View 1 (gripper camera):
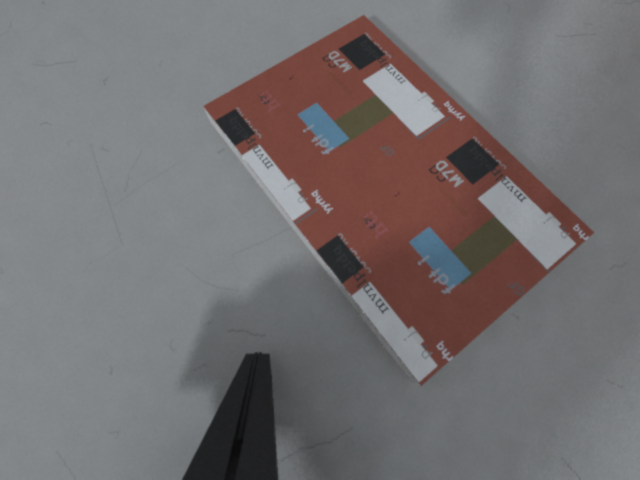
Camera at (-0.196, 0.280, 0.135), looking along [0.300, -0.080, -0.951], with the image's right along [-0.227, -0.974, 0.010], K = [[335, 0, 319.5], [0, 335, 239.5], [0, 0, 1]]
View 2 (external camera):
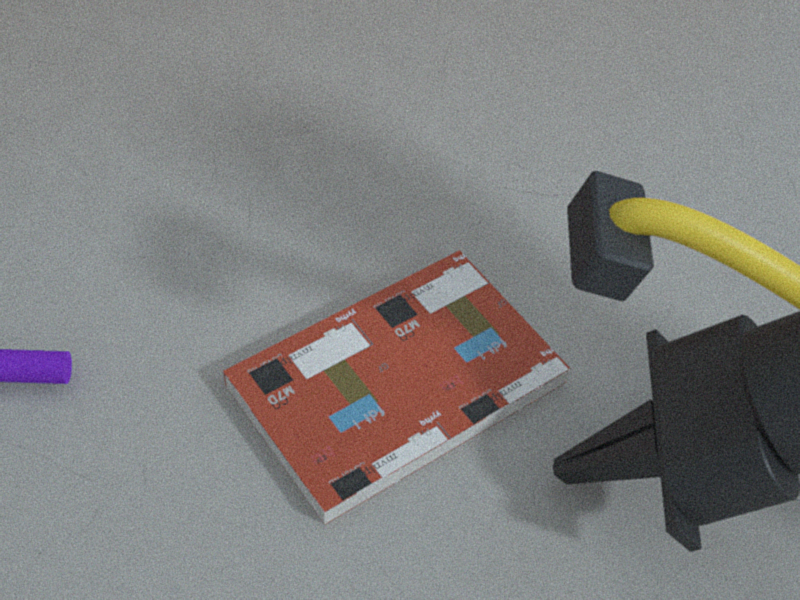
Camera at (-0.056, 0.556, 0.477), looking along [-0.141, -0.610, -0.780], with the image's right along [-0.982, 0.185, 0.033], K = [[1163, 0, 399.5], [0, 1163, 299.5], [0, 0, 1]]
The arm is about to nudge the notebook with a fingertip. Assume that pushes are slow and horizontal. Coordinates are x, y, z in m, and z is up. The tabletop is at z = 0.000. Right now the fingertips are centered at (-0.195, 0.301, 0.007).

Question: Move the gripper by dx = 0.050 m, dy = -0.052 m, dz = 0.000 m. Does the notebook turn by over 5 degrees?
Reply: No.
